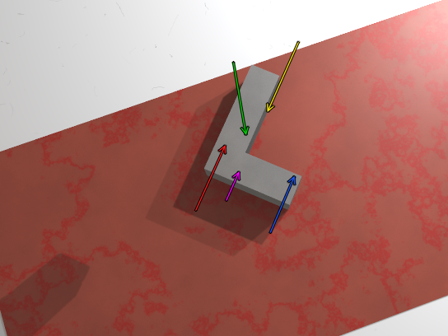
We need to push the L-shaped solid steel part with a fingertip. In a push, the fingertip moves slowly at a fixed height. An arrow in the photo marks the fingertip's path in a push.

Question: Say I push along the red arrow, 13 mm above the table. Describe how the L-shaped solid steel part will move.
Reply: It slides, and turns clockwise by about 20° (seen from above).
